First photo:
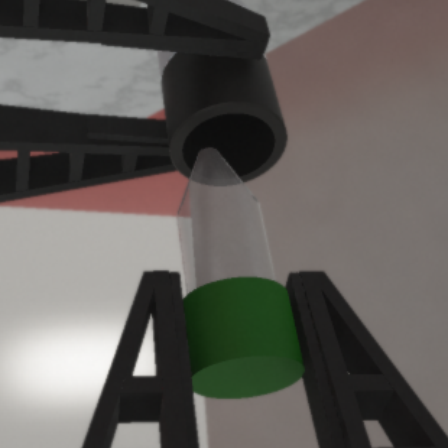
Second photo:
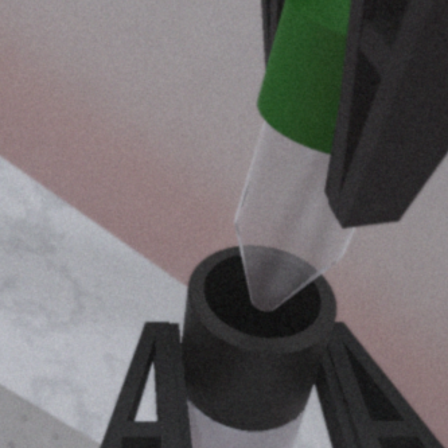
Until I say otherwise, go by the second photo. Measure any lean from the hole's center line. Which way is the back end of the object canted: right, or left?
It's canted right.
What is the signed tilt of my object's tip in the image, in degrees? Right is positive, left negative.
-6°
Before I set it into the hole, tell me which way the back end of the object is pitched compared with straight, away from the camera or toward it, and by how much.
Away from the camera by 4°
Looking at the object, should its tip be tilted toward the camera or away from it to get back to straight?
away
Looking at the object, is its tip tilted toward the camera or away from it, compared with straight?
toward
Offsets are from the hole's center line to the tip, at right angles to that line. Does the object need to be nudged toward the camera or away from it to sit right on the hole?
Away from it
